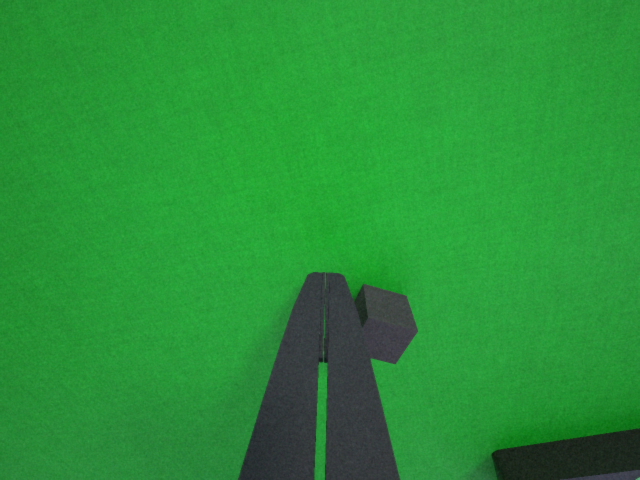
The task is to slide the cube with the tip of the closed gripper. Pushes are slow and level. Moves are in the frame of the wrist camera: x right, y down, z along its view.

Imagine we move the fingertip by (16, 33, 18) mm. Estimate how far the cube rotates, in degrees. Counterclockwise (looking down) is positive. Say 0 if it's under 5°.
37

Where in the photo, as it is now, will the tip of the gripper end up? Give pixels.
(360, 341)

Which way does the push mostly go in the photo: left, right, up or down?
down

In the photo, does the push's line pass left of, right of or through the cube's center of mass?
Left of it
